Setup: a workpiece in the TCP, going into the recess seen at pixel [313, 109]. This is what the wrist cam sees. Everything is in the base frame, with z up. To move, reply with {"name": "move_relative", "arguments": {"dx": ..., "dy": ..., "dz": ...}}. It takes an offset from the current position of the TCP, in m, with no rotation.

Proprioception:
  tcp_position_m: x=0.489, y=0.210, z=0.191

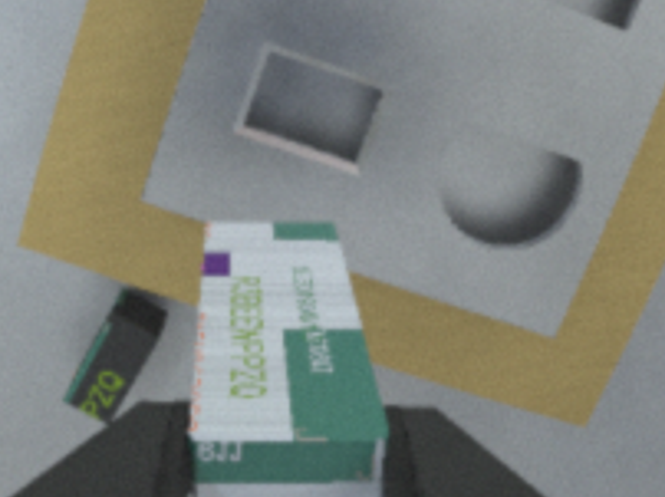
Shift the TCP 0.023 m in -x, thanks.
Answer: {"name": "move_relative", "arguments": {"dx": -0.023, "dy": 0.000, "dz": 0.000}}
